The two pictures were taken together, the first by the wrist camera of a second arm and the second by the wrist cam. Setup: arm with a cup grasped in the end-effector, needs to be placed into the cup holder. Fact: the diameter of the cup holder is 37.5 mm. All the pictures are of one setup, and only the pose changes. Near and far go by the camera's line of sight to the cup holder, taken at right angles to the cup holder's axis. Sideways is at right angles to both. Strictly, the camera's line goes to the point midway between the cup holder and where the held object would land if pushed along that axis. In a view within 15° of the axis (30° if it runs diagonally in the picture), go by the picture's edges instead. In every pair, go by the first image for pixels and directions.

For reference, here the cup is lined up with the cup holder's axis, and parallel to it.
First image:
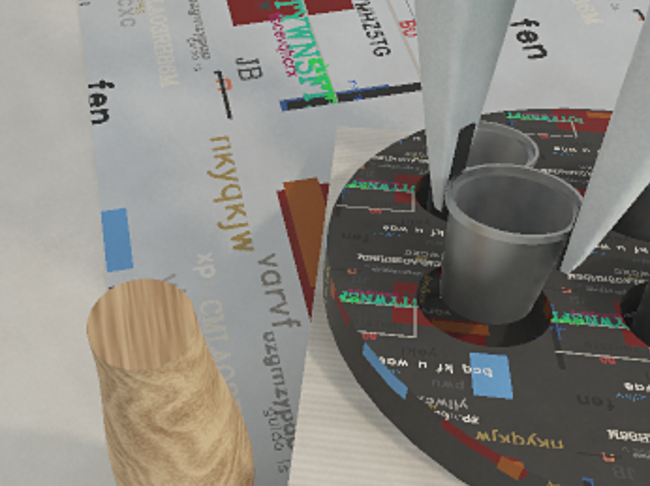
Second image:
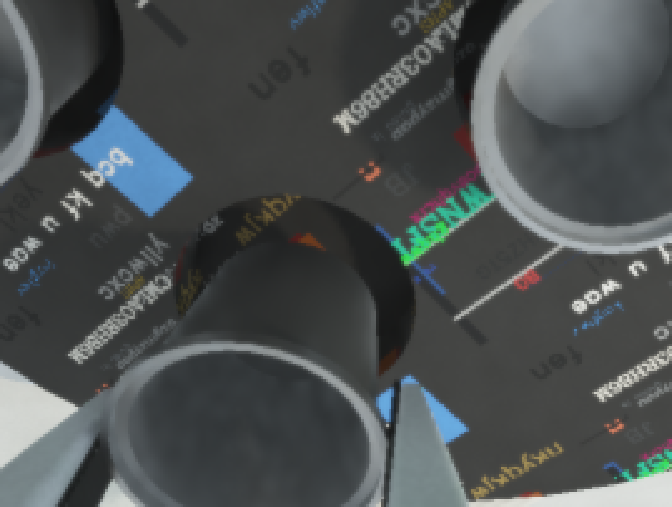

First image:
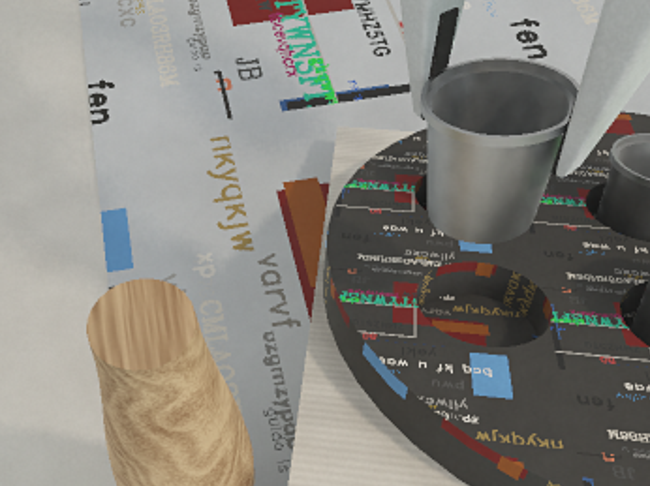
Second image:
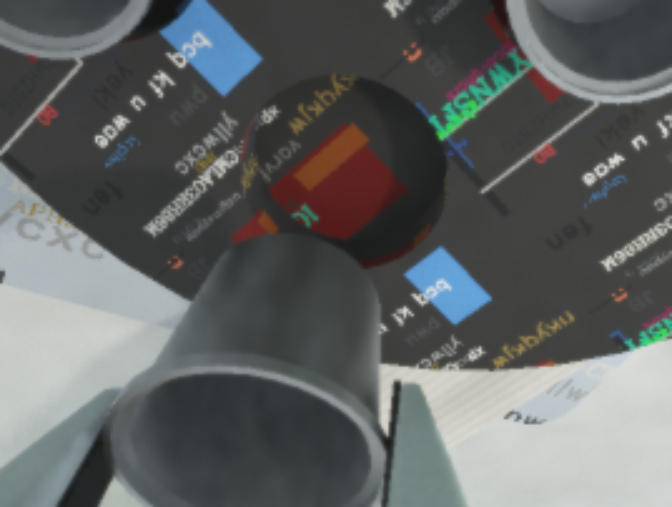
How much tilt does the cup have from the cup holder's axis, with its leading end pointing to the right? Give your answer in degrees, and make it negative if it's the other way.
+4

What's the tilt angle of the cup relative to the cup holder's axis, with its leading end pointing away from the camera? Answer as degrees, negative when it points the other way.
+6

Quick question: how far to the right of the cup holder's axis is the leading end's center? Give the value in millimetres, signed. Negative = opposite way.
-7.2
